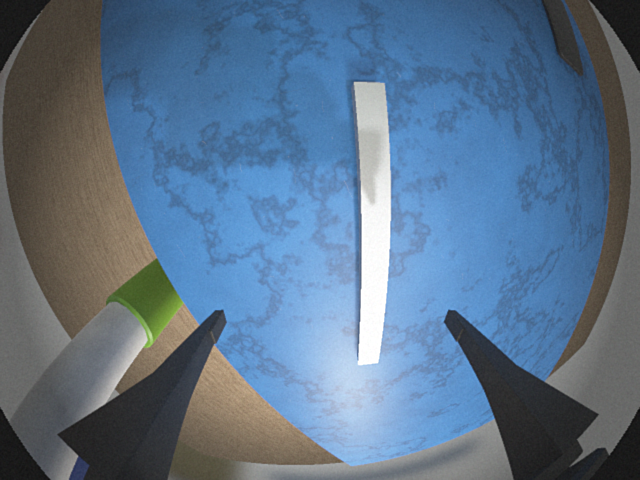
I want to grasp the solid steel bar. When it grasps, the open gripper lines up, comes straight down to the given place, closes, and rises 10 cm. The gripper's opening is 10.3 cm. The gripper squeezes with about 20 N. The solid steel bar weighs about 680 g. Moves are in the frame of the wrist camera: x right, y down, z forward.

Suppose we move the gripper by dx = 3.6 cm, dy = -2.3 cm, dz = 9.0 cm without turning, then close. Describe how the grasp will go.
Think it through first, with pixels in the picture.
Open fingertips: (311, 253) and (428, 254)
Their height above the table: 0.8 cm
Way in: clear.
The fingers overlap it by 0.7 cm from their tips.
Width at the pads: 2.2 cm
Once gripped, the pads press on it about 5° from head-on.
Weight: about 680 g
Center of mass: (373, 254), 0.0 cm horizontally from the middle of where it's gripped
The pads can hold that.
Answer: It's held firmly, and lifts cleanly.

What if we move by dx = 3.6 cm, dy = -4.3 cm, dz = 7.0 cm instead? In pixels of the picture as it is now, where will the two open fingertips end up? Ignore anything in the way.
(310, 227) and (440, 231)

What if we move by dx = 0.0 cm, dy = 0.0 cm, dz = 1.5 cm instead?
(236, 306) and (431, 307)

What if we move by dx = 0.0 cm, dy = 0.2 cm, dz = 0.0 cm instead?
(225, 320) and (445, 320)

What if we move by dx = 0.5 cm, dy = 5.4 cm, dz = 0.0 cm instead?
(248, 407) and (436, 400)

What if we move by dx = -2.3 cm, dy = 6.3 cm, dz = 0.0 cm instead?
(205, 409) and (387, 420)

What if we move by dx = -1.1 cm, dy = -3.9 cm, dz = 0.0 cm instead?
(199, 228) and (429, 233)

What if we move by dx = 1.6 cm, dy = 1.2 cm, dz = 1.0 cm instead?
(265, 334) and (457, 327)
